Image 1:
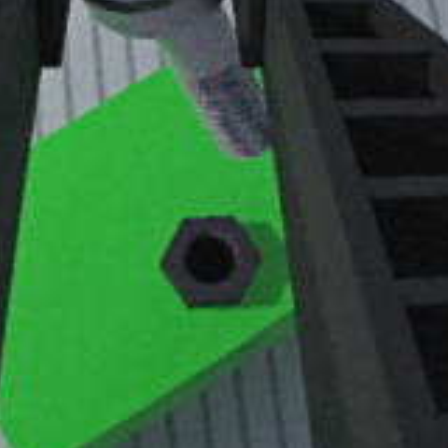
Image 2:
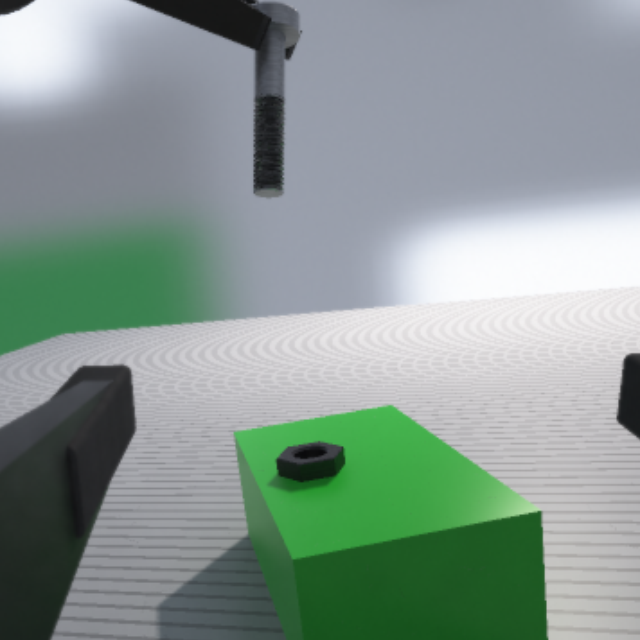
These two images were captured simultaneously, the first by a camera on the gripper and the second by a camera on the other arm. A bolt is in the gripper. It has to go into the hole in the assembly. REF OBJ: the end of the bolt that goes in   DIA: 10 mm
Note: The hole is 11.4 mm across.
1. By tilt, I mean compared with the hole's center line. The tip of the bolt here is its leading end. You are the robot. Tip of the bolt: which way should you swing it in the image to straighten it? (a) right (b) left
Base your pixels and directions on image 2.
a
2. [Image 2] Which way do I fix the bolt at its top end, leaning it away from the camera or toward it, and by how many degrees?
Toward the camera, 14°
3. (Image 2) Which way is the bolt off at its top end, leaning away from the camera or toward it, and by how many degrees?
Away from the camera, 14°
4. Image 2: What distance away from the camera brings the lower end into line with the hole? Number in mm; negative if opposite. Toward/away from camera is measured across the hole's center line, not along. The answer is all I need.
-0.3
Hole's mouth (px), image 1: (211,258)
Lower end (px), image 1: (246,131)
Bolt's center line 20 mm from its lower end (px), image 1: (218,77)
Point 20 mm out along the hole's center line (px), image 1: (216,234)
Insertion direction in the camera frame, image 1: [0.00, 0.50, 0.86]
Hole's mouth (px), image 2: (309,452)
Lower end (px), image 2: (268,193)
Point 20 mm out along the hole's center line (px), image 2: (302,395)
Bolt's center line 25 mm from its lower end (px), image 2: (269,115)
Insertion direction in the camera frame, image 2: [0.13, 0.96, 0.23]
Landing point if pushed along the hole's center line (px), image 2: (301,452)
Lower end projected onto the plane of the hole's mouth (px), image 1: (215,270)
